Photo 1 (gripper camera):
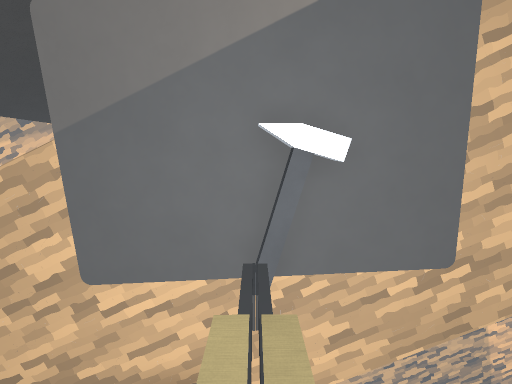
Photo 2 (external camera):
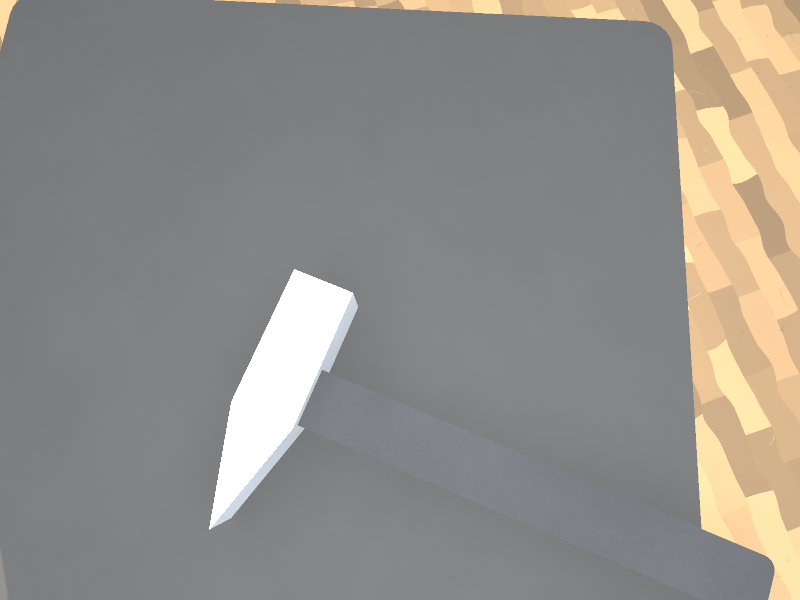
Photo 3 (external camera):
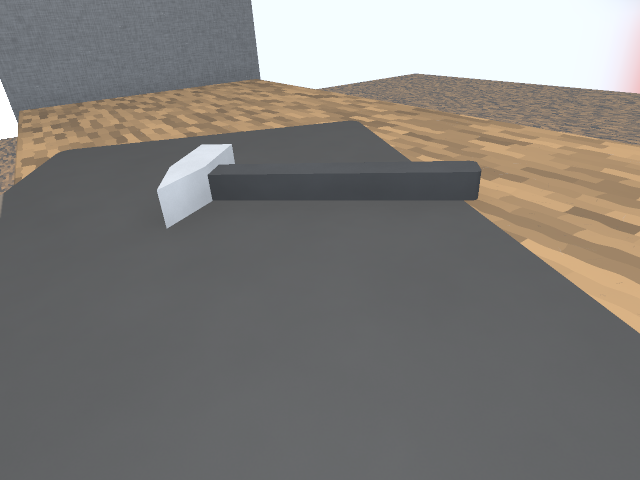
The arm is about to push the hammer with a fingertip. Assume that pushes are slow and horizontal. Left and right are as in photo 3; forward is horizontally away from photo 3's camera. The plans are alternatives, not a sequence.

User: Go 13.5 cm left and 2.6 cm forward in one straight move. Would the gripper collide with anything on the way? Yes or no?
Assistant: No

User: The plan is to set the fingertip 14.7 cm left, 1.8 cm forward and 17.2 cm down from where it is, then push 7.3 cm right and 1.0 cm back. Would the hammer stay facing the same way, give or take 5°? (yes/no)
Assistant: no

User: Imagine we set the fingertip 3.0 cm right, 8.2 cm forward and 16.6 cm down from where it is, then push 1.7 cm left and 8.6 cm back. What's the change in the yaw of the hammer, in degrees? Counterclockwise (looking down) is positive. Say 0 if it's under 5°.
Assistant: -27

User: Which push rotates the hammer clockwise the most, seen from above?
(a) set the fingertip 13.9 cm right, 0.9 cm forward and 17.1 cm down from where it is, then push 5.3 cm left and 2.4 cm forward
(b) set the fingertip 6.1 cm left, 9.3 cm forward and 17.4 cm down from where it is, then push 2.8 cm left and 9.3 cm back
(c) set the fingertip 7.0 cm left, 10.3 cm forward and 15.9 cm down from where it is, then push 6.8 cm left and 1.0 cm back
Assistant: (b)

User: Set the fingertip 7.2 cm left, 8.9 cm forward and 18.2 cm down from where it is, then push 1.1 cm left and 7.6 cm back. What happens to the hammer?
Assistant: It slides, and turns clockwise by about 45° (seen from above).

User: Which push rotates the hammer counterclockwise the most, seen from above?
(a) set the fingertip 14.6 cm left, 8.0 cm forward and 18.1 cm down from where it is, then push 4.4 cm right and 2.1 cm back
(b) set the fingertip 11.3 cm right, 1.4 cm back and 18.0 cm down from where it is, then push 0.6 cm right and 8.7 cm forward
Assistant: (b)

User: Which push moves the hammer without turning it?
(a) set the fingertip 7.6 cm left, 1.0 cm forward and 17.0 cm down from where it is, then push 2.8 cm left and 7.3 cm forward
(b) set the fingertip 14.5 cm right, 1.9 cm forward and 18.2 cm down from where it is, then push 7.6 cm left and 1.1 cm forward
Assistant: (b)
